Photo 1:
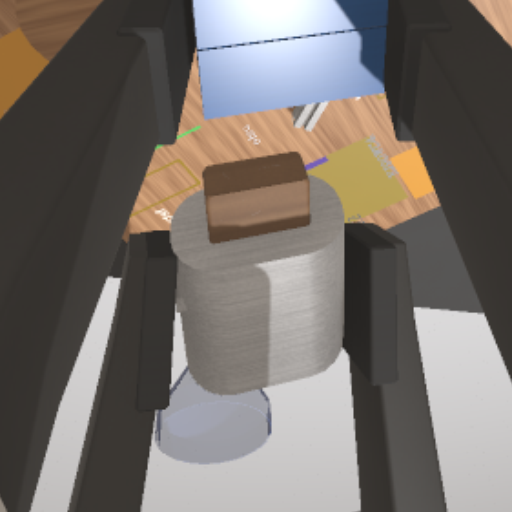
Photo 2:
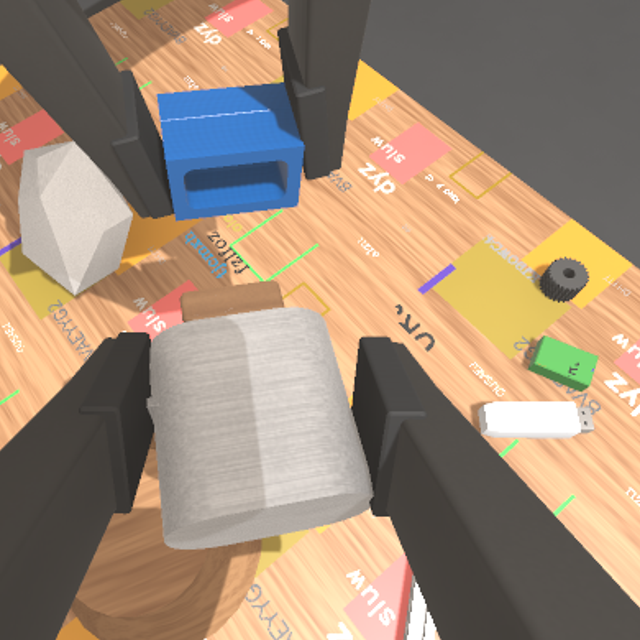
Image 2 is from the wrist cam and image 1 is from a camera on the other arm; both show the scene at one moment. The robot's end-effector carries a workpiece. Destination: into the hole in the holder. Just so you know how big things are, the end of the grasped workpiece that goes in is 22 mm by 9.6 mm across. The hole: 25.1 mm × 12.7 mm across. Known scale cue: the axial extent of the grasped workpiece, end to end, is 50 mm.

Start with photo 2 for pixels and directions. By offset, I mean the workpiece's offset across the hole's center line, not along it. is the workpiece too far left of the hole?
yes
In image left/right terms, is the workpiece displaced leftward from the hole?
Yes
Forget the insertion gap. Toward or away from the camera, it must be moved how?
Toward the camera
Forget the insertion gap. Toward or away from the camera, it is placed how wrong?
Too far away from the camera
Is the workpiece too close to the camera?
No.
